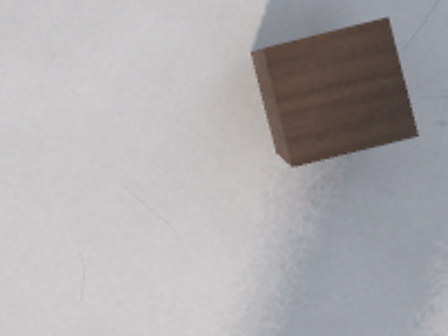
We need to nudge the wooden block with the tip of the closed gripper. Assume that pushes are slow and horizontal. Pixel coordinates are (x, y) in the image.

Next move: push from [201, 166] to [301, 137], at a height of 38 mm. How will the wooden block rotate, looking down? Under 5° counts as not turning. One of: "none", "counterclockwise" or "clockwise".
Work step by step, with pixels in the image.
In the image, it goes mostly right.
The center of mass is at [327, 90]. Projected to the push's height, it's at [334, 91].
The push's line passes below the center of mass.
Pushing right, below the center of mass, turns it counterclockwise.
Answer: counterclockwise
